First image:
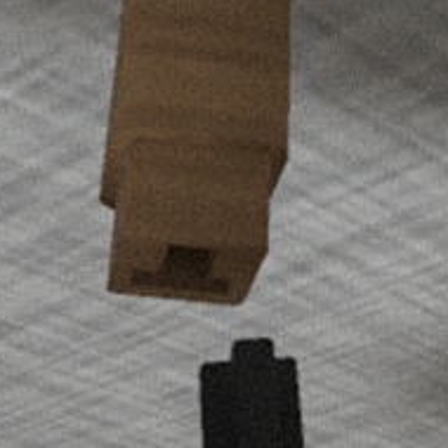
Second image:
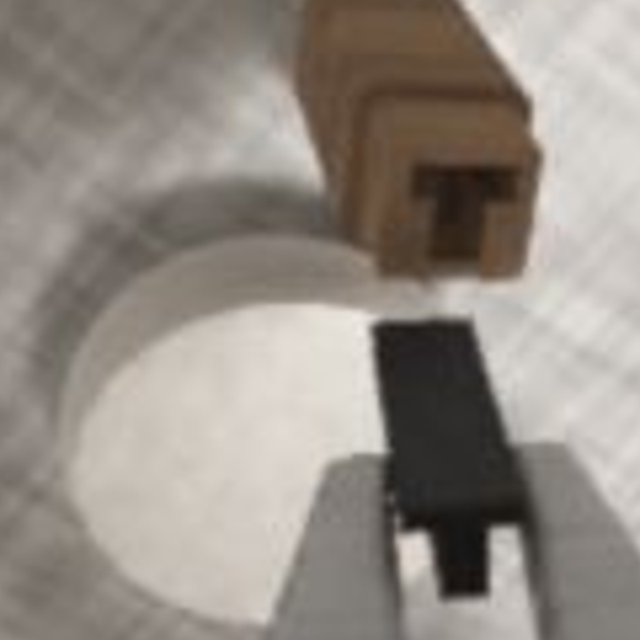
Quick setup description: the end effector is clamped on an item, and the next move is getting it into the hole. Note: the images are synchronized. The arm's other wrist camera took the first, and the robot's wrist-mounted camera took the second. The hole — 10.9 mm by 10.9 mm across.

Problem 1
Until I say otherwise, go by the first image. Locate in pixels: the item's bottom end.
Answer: (249, 351)

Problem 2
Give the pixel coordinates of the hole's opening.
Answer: (185, 270)

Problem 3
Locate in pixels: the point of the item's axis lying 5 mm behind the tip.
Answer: (253, 405)

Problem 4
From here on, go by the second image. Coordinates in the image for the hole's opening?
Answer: (460, 214)

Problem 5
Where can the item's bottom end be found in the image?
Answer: (421, 360)

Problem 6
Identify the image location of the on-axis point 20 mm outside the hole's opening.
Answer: (512, 312)

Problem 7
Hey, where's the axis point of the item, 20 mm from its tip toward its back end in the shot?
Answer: (444, 467)

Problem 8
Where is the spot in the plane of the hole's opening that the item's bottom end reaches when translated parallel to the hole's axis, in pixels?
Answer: (396, 298)

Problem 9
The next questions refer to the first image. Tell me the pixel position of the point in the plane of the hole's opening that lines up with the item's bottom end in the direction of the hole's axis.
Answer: (252, 234)

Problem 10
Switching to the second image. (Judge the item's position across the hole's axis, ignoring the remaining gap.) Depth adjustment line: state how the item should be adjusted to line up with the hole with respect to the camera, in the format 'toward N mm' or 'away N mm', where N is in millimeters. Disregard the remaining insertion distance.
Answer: toward 6.2 mm

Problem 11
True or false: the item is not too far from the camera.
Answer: False

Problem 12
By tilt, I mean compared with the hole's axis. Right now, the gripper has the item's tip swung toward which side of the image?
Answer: Right

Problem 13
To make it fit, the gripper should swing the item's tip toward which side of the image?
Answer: Left

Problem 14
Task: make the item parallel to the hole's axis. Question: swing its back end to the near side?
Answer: No

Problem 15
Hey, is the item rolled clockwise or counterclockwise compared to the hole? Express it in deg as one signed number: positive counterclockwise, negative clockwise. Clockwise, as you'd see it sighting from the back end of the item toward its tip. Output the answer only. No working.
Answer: +8

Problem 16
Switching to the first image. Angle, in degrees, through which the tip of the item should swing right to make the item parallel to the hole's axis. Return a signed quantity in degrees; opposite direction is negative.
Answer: +6

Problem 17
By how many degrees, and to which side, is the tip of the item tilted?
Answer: 6° to the left
